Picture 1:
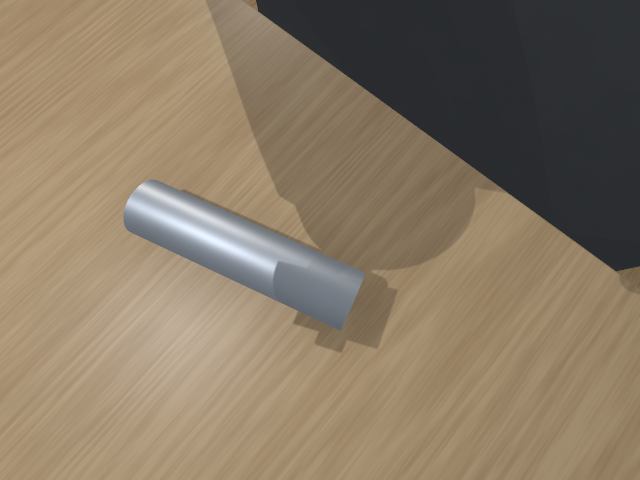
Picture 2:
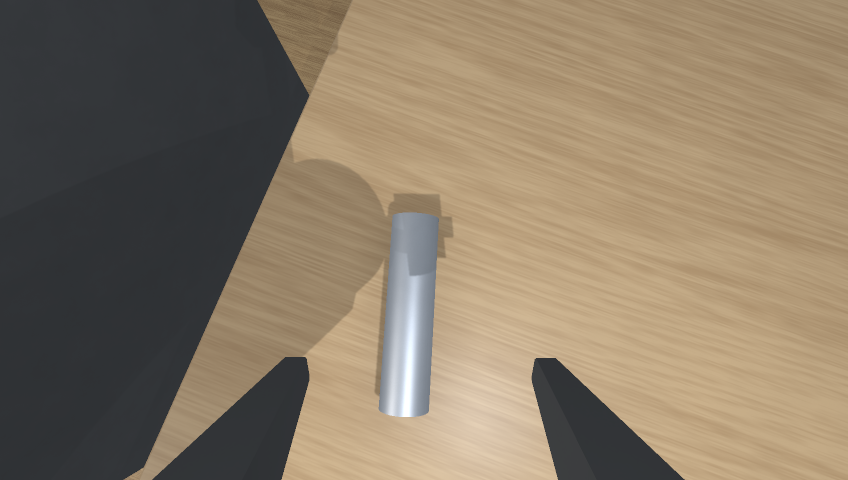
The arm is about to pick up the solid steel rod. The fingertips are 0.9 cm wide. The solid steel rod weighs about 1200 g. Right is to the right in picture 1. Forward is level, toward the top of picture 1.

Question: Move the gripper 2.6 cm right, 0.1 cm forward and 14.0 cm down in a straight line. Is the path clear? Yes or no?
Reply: Yes
